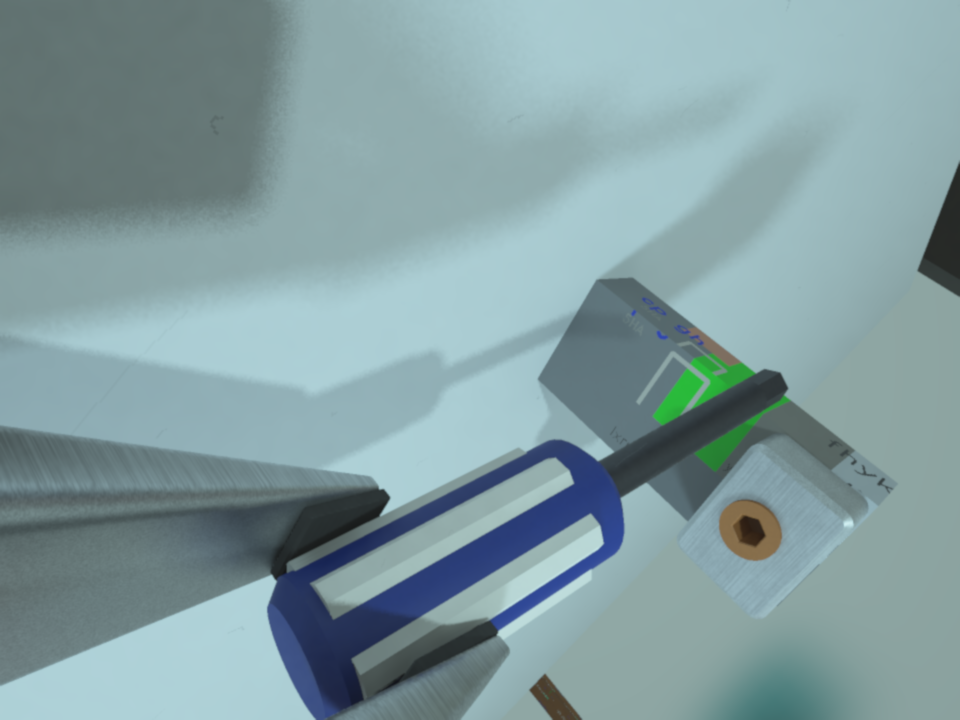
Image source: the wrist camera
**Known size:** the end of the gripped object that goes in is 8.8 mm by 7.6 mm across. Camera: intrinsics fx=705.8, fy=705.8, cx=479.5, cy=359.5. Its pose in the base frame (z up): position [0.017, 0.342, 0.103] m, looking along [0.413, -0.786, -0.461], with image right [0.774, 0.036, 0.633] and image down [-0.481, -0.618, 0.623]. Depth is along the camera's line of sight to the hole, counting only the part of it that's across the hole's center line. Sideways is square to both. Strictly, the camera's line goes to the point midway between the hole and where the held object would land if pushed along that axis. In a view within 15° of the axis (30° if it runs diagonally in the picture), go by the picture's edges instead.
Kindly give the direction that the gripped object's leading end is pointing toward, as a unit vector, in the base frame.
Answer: [0.98, -0.19, 0.06]
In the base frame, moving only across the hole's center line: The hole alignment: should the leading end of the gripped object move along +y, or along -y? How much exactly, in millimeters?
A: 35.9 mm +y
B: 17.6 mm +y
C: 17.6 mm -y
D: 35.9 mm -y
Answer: D
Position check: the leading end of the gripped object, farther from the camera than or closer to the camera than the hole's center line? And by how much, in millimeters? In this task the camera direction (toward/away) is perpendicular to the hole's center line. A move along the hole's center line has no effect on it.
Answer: closer, 35.0 mm
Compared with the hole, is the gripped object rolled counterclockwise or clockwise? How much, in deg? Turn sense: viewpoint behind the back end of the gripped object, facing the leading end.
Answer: 0°
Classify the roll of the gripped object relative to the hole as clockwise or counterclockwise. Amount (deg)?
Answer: 0°
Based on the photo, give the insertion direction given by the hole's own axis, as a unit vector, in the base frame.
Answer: [0.87, -0.49, 0.00]
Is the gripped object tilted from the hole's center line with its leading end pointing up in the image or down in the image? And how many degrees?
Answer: up, 2°
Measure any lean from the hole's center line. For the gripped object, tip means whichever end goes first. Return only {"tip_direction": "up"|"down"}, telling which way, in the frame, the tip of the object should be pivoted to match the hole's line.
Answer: {"tip_direction": "down"}
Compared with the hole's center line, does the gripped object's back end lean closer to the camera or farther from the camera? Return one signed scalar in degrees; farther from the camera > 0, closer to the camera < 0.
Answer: 19
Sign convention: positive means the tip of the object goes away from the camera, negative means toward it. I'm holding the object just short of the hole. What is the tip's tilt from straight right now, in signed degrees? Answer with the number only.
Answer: -19
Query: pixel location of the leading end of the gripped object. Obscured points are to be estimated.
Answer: (773,383)
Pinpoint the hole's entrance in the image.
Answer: (748,530)
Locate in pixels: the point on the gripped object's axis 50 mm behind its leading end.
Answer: (640,461)
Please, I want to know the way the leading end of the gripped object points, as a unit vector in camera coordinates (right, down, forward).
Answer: [0.79, -0.31, 0.53]
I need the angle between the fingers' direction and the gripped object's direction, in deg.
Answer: 25°
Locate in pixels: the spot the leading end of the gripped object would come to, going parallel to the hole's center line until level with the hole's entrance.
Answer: (787,378)
